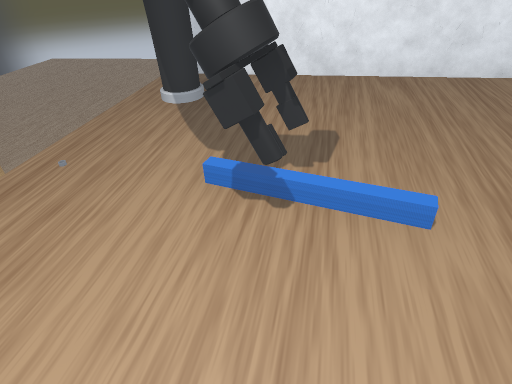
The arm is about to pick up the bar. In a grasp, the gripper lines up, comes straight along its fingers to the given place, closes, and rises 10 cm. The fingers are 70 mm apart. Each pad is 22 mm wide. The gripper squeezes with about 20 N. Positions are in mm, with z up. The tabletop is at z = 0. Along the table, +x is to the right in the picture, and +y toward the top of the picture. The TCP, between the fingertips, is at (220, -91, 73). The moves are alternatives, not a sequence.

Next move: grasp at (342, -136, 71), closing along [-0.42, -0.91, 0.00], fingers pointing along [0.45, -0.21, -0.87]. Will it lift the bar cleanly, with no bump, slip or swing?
No

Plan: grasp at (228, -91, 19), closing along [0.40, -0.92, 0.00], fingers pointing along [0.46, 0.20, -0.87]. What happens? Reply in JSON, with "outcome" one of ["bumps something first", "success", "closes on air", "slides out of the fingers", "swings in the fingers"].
{"outcome": "bumps something first"}

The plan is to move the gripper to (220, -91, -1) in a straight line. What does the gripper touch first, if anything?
The table
